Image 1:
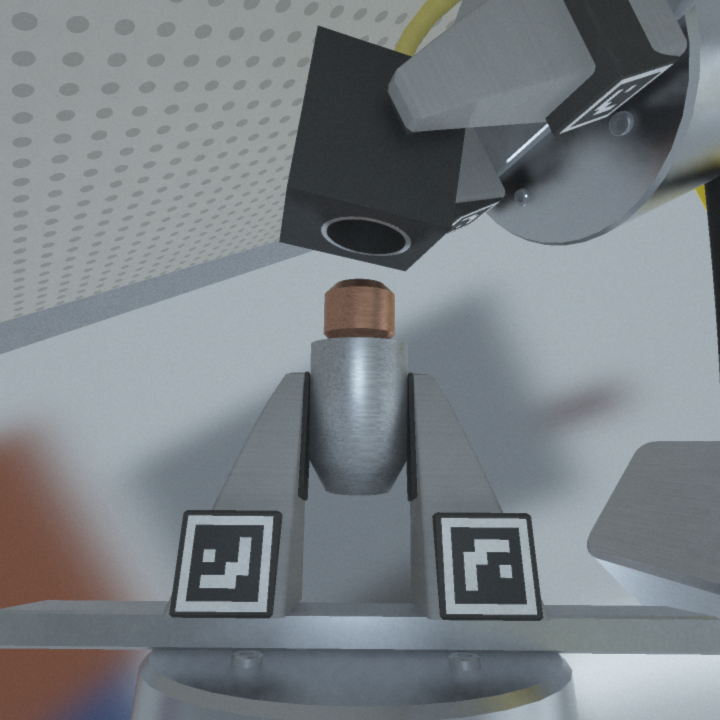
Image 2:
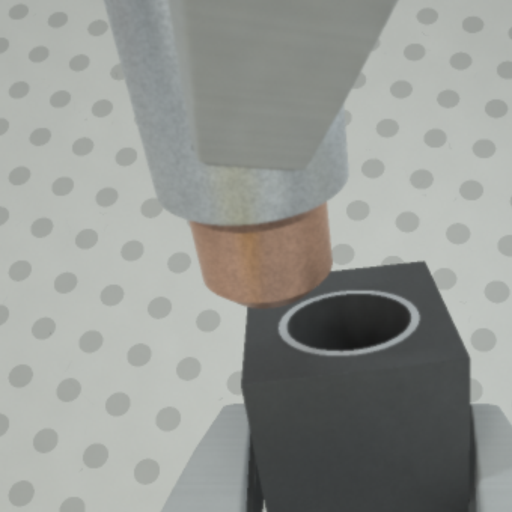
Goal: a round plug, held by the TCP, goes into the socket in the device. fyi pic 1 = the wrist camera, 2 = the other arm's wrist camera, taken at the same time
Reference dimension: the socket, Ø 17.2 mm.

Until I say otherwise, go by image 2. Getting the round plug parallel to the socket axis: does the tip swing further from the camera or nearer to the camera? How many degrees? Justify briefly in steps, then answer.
Tip at x=270, y=283
10 mm back along its center line: x=258, y=210
If it were straight, that would be at x=258, y=206
The difference has a component of 3.8 px nearer to the camera
At about 2.61 px/mm, that's 3.8 / 2.61 = 1.5 mm
Its rear end leans asin(1.5 / 10) = 9° that way, so its tip points further from the camera
Answer: nearer, 9°

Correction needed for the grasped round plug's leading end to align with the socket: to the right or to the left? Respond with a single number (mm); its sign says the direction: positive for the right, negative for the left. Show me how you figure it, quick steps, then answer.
Tip at x=270, y=283, socket at x=348, y=320
Gap along the axis ≈ 7.6 mm
Pushed straight in, it lands at x=279, y=335
Its miss has a component of 71.2 px to the left
Scale that way ≈ 7.35 px/mm
Offset = 71.2 / 7.35 = 9.7 mm
Answer: 9.7

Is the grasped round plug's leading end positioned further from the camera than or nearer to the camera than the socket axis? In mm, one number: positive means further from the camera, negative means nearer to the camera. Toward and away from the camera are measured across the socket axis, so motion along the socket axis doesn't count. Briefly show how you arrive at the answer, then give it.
Image 2: tip at x=270, y=283, socket at x=348, y=320
Image 1: tip at x=359, y=285, socket at x=365, y=237
Let g be the gap along the axis, d the offset away from image 2's camera, and s the offset to the right in image 2
s ≈ -9.7 mm
In image 2 it looks 5.7 mm out along the axis: 0.89 g + 0.45 d + 0.03 s = 5.7
In image 1 it looks 0.4 mm across the axis (right is positive): -0.99 d + 0.16 s = 0.4
Solving: g = 7.7 mm, d = -2.0 mm
Answer: -2.0

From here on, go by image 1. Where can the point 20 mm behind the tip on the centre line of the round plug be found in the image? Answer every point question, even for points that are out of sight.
x=358, y=371

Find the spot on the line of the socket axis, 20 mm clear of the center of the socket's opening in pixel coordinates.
x=351, y=328

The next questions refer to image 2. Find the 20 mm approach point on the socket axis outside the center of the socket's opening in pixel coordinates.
x=335, y=173

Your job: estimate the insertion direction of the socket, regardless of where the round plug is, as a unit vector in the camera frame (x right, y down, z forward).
[0.07, 0.83, 0.56]

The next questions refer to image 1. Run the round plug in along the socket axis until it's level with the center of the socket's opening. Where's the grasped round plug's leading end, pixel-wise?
x=364, y=254
